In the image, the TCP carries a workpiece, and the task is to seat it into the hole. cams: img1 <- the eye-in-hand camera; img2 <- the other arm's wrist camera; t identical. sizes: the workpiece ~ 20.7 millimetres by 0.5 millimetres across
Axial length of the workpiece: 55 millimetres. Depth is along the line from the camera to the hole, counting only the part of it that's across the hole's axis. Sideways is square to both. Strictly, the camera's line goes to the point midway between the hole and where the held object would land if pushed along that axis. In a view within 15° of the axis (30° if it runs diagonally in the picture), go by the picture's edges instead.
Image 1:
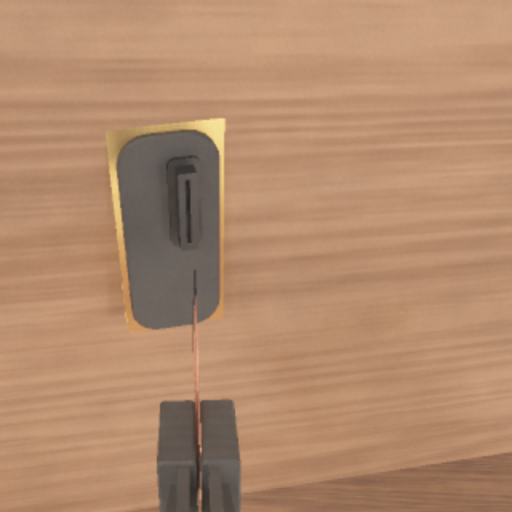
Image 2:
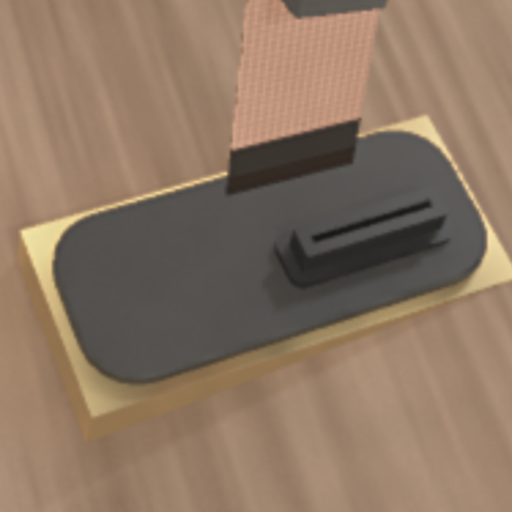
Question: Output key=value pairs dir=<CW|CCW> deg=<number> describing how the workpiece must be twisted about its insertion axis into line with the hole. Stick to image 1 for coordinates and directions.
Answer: dir=CCW deg=2

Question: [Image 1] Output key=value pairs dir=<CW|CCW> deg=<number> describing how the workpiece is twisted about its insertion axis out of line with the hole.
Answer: dir=CW deg=2

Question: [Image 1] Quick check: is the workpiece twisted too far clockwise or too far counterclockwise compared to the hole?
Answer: clockwise

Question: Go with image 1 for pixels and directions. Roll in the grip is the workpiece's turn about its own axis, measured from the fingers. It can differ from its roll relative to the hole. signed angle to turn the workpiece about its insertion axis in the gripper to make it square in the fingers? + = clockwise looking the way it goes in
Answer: -2°

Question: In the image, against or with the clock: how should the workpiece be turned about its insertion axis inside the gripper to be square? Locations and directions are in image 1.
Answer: against the clock

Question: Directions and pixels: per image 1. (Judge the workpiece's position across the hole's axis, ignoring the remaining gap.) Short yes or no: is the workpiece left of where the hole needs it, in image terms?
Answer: Yes

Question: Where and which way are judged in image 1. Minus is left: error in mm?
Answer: -6.3 mm

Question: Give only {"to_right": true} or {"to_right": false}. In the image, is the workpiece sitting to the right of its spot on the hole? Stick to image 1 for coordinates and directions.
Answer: {"to_right": false}

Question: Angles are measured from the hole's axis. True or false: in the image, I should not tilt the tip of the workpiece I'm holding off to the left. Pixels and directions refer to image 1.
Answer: False

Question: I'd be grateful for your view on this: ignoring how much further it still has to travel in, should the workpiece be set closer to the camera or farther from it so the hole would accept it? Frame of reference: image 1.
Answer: closer

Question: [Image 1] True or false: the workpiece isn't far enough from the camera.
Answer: False
